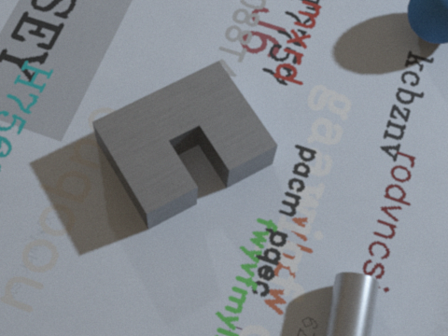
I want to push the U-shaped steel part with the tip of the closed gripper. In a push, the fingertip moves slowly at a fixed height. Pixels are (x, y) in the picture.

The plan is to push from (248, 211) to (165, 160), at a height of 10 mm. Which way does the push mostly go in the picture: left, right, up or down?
left

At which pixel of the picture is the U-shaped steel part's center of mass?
(182, 140)

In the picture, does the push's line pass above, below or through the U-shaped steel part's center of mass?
Below it

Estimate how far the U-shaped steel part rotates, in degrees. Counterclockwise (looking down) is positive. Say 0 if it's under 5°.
-19
